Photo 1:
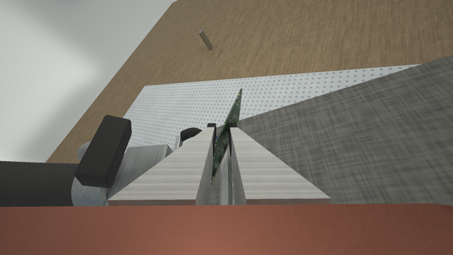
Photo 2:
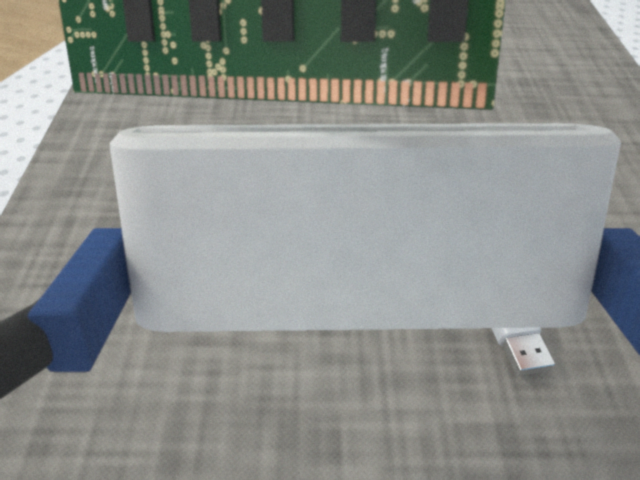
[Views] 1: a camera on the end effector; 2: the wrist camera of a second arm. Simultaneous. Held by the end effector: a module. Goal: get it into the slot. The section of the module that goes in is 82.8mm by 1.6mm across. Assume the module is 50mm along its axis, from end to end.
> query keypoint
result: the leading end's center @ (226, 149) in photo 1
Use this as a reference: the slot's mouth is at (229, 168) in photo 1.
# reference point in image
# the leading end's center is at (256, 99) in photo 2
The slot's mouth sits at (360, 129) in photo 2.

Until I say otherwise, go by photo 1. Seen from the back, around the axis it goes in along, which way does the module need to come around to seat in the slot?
Counterclockwise
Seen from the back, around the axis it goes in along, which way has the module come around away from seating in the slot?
Clockwise
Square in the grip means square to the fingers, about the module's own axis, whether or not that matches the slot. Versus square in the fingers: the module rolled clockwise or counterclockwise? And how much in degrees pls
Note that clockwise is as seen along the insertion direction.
clockwise, 21 degrees
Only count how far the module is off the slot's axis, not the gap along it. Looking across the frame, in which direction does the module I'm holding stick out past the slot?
To the left.
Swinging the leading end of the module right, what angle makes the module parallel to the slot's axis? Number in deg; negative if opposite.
0
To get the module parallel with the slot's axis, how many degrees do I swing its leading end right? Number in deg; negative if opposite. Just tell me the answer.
0
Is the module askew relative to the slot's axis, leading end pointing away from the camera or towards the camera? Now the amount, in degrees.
0 degrees
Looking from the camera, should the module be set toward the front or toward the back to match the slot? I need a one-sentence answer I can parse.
It should be set toward the front.
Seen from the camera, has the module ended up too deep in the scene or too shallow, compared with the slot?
Too deep
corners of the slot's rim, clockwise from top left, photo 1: (227, 134), (230, 134), (232, 213), (228, 213)
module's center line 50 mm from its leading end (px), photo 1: (226, 119)
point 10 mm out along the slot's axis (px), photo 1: (229, 164)
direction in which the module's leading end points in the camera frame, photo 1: [-0.01, 0.59, 0.81]
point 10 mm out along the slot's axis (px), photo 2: (361, 74)
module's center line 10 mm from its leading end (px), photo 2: (253, 41)
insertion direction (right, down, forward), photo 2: [0.00, 0.93, 0.36]
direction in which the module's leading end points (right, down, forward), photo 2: [0.00, 0.93, 0.36]
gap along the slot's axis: 5.9 mm
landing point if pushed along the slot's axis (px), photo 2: (257, 132)
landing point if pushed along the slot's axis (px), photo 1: (226, 151)
